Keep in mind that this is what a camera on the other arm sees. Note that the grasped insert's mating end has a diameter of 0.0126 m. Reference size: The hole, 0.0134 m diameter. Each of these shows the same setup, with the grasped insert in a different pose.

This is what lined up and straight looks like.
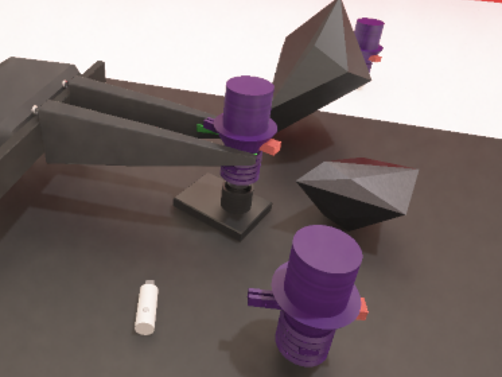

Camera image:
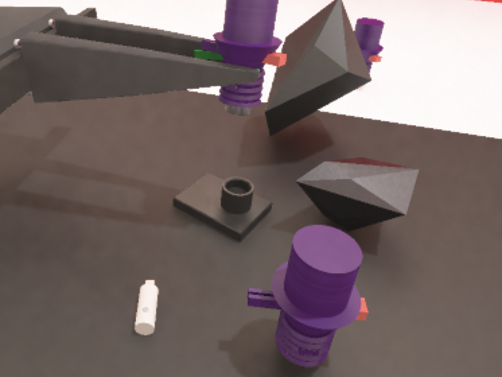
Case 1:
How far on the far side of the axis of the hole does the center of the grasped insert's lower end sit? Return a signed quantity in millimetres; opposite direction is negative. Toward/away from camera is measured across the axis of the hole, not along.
-0.9
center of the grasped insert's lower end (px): (238, 110)
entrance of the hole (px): (238, 185)
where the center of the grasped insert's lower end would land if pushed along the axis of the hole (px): (230, 185)
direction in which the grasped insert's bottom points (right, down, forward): [-0.06, 0.90, 0.43]
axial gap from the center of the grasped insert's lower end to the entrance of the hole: 46.0 mm

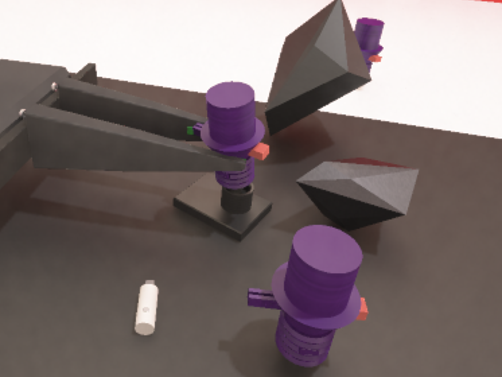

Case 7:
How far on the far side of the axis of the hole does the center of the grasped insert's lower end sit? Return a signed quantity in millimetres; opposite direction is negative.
+0.3
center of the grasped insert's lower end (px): (235, 182)
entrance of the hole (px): (238, 185)
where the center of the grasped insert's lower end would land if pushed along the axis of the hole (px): (235, 185)
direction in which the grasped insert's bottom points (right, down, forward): [0.13, 0.78, 0.61]
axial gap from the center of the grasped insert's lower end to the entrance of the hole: 1.5 mm

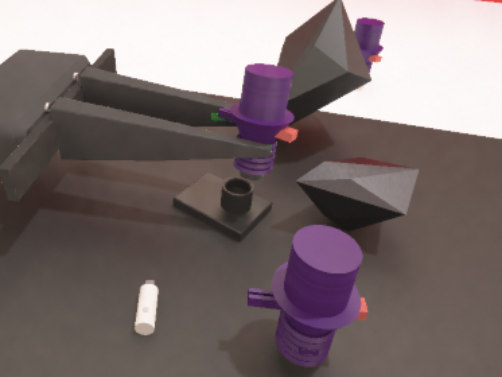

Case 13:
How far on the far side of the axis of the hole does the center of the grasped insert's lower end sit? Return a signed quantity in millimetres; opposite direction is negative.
-0.4
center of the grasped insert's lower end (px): (250, 174)
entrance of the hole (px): (238, 185)
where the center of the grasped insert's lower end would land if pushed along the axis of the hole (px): (248, 187)
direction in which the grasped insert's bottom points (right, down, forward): [-0.08, 0.90, 0.43]
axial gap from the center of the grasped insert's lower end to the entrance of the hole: 8.8 mm

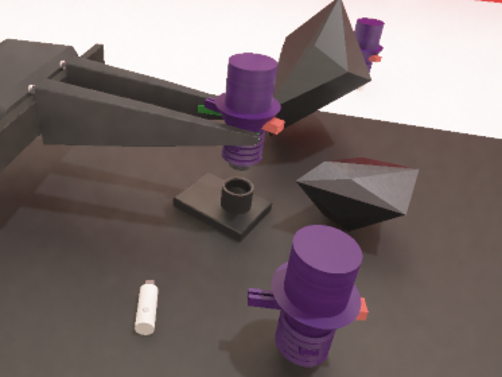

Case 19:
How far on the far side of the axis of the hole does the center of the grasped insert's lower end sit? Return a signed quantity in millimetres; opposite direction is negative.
-0.1
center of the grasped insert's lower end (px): (240, 164)
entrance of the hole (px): (238, 185)
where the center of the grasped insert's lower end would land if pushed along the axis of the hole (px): (237, 185)
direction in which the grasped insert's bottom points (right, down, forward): [-0.03, 0.85, 0.52]
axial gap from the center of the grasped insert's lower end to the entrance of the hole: 14.3 mm

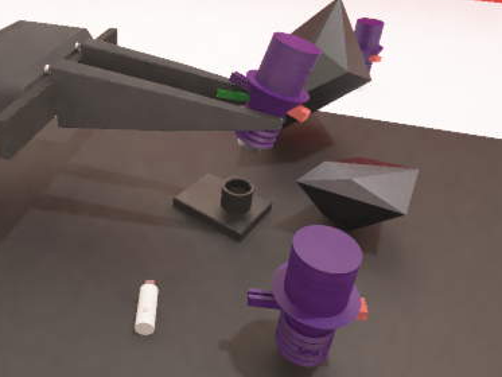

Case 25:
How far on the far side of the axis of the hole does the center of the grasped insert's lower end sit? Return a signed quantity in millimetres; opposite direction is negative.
-0.1
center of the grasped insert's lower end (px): (249, 146)
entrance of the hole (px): (238, 185)
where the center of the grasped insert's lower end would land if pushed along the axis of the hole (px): (244, 186)
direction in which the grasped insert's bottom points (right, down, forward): [-0.29, 0.82, 0.50]
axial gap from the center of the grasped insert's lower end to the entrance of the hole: 26.1 mm

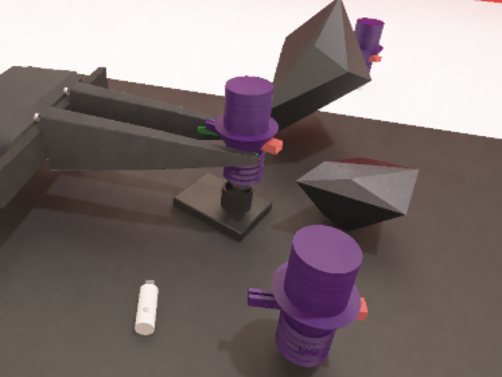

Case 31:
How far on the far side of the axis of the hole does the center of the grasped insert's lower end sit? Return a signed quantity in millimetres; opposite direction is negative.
-0.1
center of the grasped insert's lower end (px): (242, 182)
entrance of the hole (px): (238, 185)
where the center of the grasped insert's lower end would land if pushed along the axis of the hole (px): (241, 186)
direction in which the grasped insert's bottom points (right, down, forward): [0.02, 0.86, 0.51]
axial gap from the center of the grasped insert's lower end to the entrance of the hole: 2.4 mm

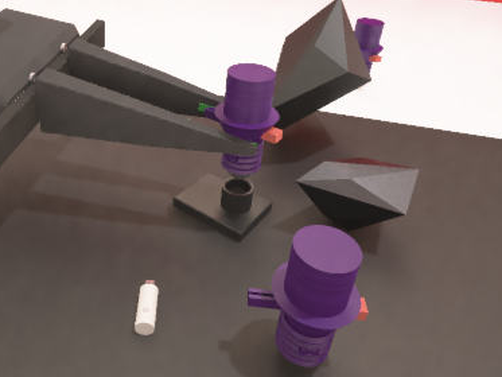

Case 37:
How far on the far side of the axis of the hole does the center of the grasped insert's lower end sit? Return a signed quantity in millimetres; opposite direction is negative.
0.0
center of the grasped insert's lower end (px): (239, 172)
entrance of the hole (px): (238, 185)
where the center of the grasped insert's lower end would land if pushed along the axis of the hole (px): (237, 185)
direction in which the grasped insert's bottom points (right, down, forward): [-0.02, 0.85, 0.52]
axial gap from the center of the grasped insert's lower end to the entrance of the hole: 9.0 mm
